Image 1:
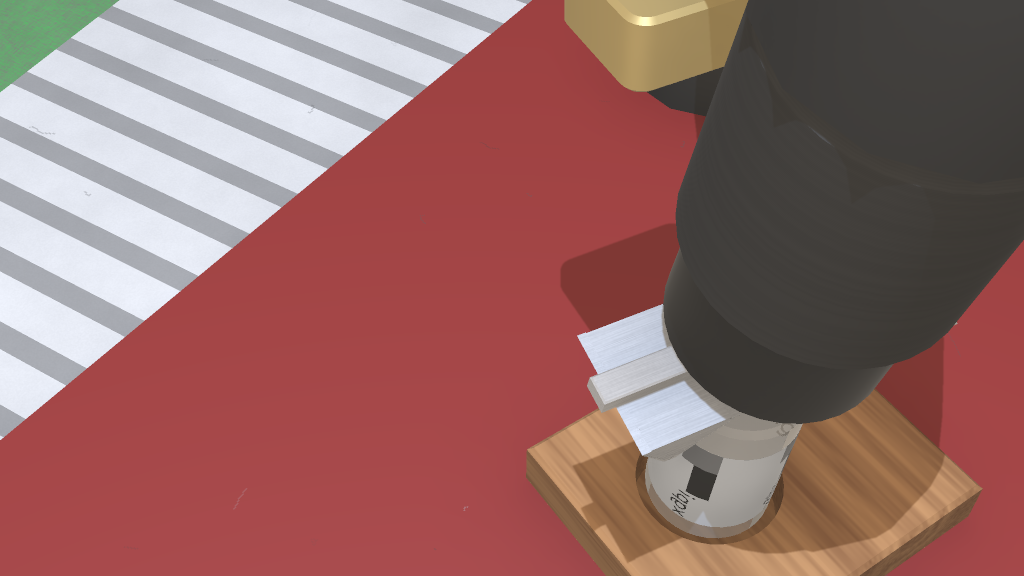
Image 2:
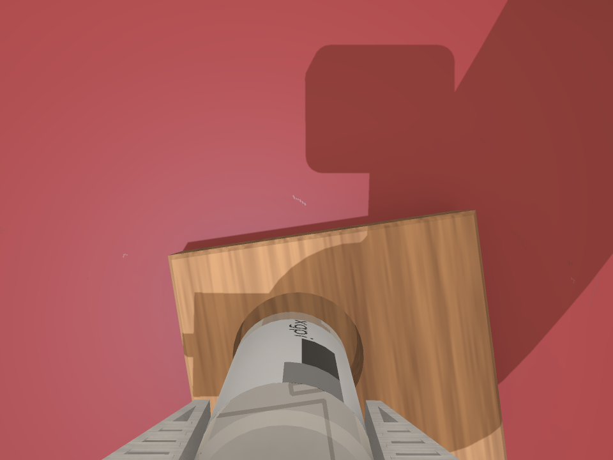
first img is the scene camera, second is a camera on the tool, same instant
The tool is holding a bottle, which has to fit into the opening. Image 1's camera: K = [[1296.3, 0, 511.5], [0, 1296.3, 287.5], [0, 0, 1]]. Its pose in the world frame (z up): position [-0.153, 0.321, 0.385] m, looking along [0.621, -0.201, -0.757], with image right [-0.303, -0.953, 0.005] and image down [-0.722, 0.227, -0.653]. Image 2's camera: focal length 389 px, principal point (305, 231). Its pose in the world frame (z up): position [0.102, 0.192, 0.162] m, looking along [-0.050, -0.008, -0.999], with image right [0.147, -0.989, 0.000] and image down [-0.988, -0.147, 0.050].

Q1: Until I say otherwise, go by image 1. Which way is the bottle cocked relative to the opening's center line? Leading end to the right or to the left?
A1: left
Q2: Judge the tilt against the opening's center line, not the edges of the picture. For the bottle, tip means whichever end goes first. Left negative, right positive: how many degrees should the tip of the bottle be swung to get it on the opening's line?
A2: 3°
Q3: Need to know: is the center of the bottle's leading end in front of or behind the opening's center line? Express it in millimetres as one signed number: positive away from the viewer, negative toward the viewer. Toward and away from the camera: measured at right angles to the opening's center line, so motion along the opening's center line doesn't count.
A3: -3.1
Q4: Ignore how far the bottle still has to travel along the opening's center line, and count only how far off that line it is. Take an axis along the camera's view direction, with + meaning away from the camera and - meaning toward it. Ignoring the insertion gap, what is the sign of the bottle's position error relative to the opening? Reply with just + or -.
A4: -
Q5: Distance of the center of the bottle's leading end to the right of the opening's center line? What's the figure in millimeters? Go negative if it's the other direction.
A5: -0.5
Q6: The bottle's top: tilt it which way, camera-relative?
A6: Away from the camera.
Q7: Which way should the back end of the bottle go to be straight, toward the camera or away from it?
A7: Away from the camera, by 3°.
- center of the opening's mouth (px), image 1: (709, 479)
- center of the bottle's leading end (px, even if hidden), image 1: (706, 483)
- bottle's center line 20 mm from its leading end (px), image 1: (717, 453)
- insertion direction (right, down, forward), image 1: [0.00, 0.65, 0.76]
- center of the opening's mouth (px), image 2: (298, 357)
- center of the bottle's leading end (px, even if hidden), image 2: (291, 363)
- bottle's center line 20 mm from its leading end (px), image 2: (289, 392)
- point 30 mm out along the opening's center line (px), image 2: (296, 394)
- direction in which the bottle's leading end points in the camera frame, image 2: [-0.01, -0.12, 0.99]
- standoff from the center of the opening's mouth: 1.5 mm
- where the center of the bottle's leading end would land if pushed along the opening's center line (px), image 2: (291, 362)
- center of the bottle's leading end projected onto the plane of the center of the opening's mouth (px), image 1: (706, 486)
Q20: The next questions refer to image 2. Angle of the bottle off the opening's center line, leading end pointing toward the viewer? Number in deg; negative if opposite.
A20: +4
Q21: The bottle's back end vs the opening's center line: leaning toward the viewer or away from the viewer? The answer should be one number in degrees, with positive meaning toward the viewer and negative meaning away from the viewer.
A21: -4
